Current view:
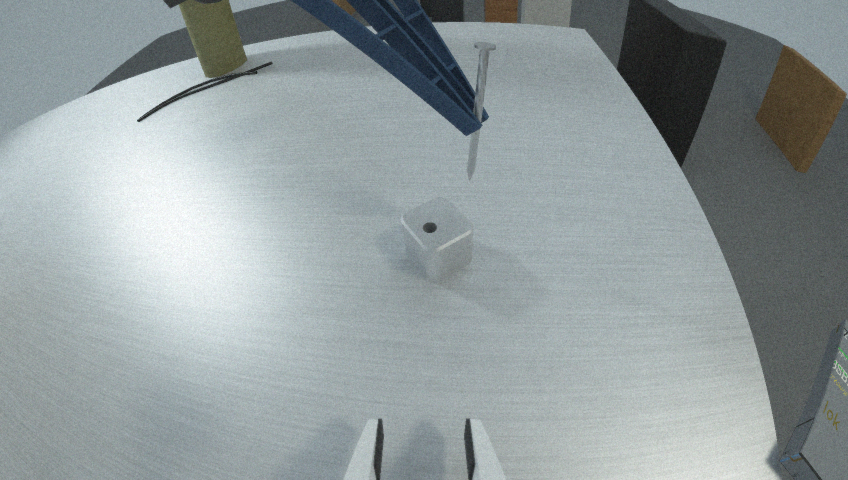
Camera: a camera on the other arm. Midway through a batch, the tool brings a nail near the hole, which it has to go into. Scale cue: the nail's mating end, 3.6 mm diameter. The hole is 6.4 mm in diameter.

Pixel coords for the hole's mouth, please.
(429, 227)

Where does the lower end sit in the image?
(469, 180)

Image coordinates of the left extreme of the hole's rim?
(422, 227)

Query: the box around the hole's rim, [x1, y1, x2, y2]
[422, 222, 437, 233]

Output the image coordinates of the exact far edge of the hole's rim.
(429, 222)

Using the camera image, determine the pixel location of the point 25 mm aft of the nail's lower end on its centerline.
(475, 131)

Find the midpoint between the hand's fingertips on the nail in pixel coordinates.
(477, 126)

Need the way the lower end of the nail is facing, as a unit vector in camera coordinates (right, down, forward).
[-0.02, 0.69, 0.72]

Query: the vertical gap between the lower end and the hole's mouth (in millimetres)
14.0

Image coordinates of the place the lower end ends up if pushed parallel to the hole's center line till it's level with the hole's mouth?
(469, 202)

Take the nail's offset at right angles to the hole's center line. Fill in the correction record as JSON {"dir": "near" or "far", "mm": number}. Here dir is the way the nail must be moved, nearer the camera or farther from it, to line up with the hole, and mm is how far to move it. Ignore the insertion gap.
{"dir": "near", "mm": 15.0}

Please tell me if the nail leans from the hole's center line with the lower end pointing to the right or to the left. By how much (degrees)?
5° left

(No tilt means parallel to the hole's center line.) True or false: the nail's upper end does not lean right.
false

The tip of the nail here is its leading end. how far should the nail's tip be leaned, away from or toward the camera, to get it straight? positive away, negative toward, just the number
+4°

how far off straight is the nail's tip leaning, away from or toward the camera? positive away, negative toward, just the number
-4°
